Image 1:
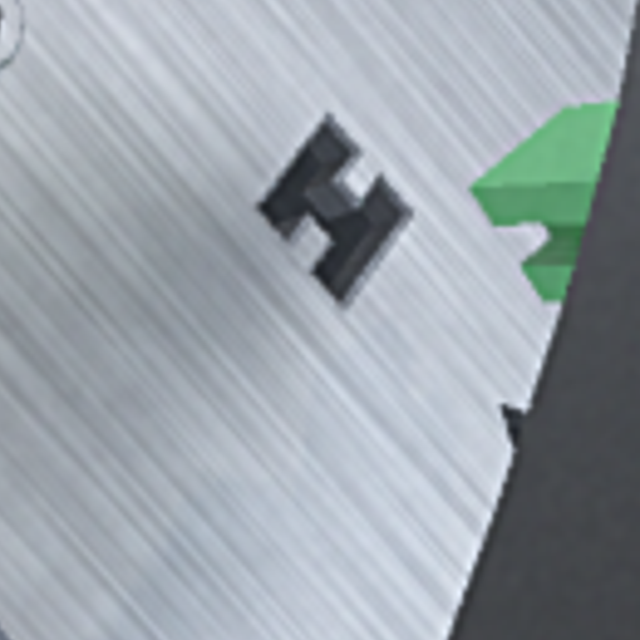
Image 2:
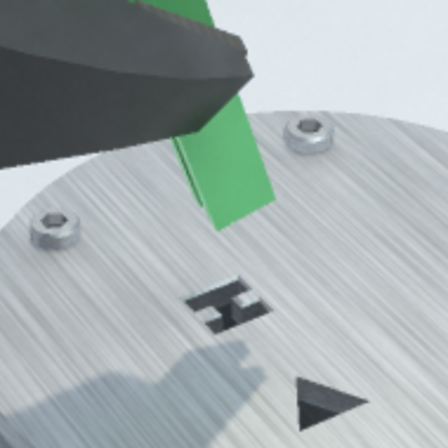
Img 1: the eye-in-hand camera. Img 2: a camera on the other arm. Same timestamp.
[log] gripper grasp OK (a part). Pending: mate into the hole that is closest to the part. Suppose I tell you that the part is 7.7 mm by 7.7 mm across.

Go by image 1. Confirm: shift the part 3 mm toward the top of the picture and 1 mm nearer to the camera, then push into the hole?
No. Tilt the part's tail end 6 degrees toward the top of the picture and 16 degrees further from the camera, pivoting on its tip. Turn it 8 degrees anticlockwise, as seen from its tail end. Then make that move, and push it straight in.
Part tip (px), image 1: [552, 203]
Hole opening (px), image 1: [336, 210]
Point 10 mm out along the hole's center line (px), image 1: [435, 178]
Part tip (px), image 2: [234, 198]
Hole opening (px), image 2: [226, 304]
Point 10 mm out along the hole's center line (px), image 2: [225, 238]
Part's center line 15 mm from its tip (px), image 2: [195, 96]
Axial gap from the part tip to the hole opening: 18 mm
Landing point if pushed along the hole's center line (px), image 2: [236, 320]
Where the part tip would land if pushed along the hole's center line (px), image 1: [365, 258]

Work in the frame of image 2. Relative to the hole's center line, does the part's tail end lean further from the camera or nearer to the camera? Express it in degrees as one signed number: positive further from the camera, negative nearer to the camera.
-6

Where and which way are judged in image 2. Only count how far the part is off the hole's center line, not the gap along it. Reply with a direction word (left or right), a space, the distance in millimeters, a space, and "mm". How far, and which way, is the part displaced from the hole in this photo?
right 1 mm

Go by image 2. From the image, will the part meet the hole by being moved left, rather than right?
Yes
